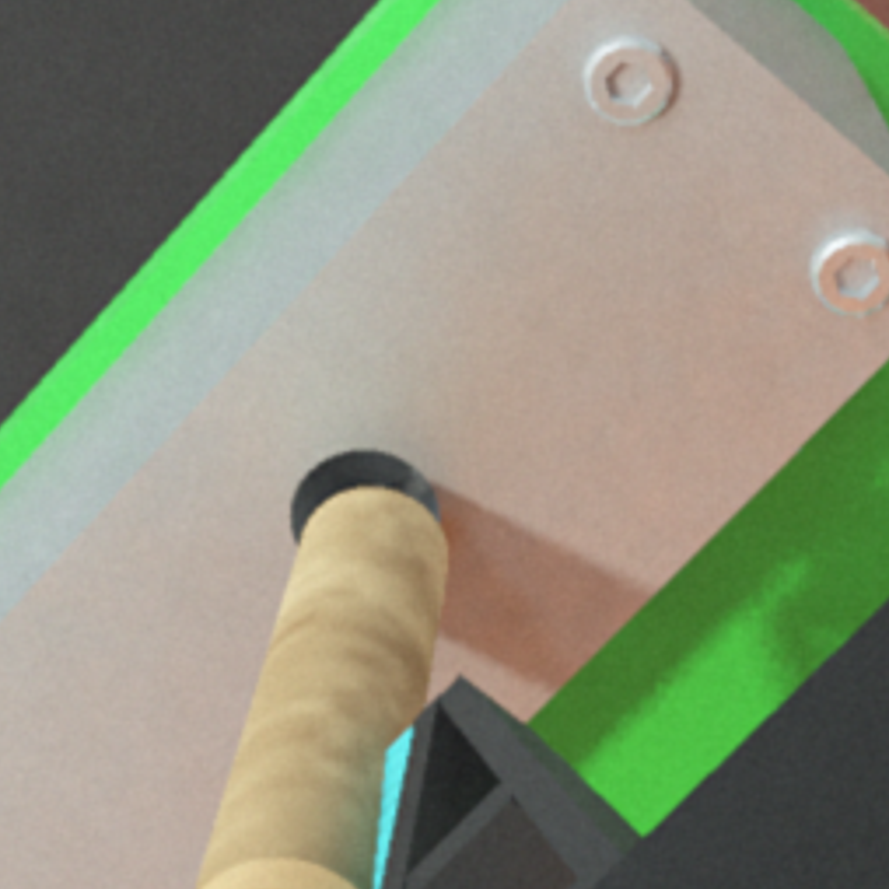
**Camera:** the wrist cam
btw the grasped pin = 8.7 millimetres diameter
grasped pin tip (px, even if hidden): [375, 549]
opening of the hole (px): [365, 518]
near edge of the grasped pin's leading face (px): [382, 495]
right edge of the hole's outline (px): [439, 527]
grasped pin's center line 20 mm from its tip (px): [331, 738]
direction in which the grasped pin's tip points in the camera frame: [0.05, -0.24, 0.97]
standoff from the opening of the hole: 2 mm
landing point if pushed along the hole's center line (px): [378, 529]

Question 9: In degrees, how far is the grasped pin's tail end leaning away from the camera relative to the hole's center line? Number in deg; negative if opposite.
-1

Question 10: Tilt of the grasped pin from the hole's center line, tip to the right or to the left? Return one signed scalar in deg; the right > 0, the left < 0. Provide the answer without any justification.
3

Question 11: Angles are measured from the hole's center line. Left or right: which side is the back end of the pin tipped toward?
Left

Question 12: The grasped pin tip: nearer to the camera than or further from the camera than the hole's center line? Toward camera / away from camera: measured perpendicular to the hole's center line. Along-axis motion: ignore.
further
